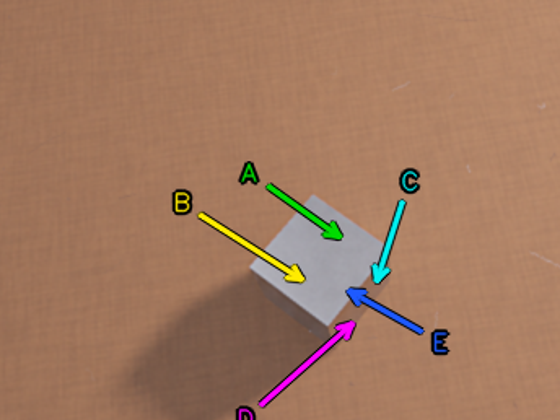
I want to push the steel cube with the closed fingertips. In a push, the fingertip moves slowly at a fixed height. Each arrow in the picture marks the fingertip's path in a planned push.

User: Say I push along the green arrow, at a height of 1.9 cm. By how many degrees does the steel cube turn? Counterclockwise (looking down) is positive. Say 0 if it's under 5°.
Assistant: -42
